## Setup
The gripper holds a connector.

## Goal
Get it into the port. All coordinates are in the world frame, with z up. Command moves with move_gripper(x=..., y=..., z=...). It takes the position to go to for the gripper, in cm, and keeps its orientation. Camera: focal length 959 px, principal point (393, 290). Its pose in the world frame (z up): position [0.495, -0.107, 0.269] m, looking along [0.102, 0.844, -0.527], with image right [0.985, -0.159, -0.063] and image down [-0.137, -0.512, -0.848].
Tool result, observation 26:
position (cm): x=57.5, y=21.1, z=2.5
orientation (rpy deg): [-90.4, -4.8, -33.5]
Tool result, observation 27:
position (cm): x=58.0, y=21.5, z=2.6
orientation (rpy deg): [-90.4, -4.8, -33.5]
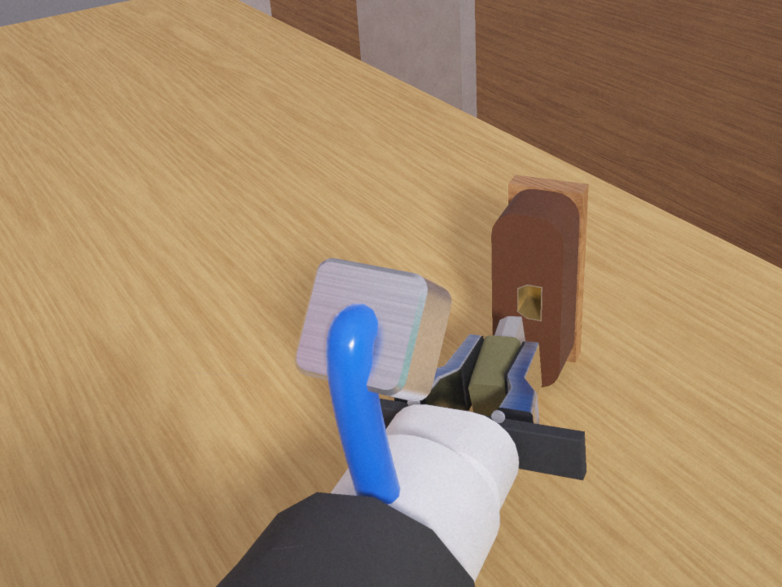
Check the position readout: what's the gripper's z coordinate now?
2.6
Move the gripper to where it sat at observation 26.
move_gripper(x=57.5, y=21.1, z=2.5)
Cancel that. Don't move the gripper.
move_gripper(x=58.0, y=21.5, z=2.6)
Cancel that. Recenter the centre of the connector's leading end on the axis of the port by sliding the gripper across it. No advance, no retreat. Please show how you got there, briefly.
Now at x=58.0, y=21.5, z=2.6
Move by x=-0.1, y=0.1, z=-0.4
x: 58.0 - 0.1 = 57.9
y: 21.5 + 0.1 = 21.6
z: 2.6 - 0.4 = 2.2
=> move_gripper(x=57.9, y=21.6, z=2.2)
